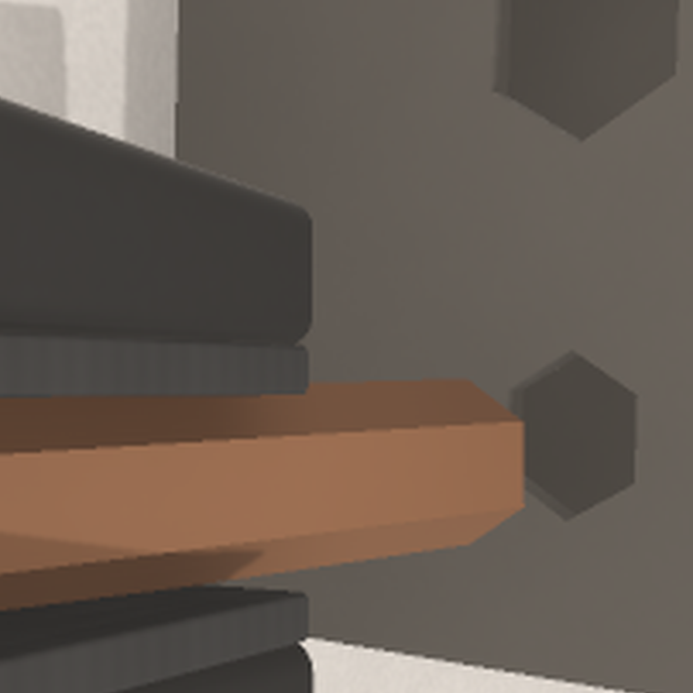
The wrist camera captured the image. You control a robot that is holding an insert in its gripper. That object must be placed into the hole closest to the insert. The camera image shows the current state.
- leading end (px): (470, 461)
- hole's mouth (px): (569, 435)
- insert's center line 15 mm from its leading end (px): (278, 478)
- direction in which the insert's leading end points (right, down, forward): [0.69, -0.03, 0.73]
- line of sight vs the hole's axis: 29.9°
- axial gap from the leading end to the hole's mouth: 7.5 mm
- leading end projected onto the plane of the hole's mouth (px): (535, 456)
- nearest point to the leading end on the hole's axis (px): (505, 438)
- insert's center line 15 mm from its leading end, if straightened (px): (308, 473)
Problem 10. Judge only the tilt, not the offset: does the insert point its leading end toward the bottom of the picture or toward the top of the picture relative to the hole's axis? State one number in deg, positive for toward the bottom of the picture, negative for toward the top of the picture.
-0.8
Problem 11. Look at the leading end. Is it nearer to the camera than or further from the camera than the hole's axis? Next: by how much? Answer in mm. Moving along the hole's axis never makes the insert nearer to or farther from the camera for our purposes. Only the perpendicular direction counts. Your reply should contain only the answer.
2.5 mm further
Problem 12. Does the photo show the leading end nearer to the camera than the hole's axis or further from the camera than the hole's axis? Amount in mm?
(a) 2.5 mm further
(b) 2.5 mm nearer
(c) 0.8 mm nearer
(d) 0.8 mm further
a
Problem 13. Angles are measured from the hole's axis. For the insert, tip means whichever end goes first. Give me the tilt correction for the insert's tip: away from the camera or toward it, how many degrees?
Away from the camera, 8.3°
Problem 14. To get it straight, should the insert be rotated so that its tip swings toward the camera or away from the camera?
Away from the camera
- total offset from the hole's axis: 2.8 mm
